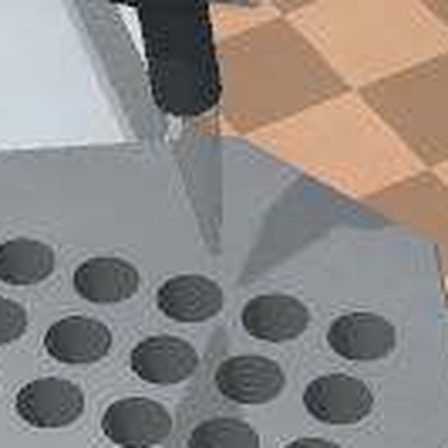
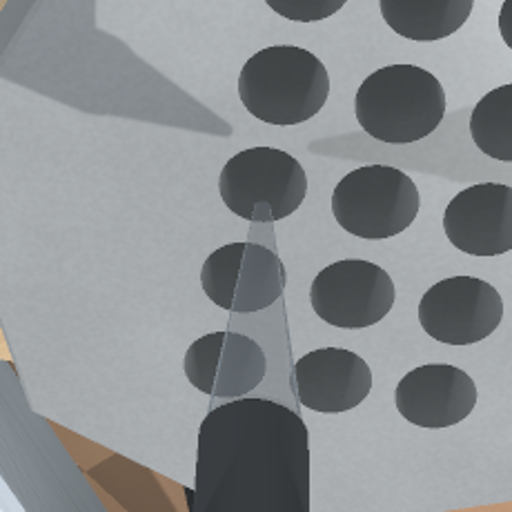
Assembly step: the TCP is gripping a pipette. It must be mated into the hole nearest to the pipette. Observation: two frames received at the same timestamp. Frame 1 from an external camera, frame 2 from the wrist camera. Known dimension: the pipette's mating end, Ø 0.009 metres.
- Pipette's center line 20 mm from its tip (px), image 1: x=197, y=150
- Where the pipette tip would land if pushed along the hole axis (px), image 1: x=214, y=300
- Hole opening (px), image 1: x=189, y=298
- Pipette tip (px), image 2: x=262, y=207
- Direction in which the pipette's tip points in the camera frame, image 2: [0.04, -0.54, 0.84]
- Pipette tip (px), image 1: x=214, y=252
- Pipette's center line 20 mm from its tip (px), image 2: x=257, y=347
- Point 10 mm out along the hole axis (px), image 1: x=190, y=250
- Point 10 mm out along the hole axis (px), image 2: x=262, y=235
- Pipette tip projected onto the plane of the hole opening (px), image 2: x=263, y=157
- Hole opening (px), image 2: x=262, y=184

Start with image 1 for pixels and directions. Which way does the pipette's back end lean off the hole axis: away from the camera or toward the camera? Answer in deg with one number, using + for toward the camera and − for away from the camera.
-2.0

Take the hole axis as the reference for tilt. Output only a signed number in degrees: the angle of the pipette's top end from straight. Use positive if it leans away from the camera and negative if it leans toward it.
2.0
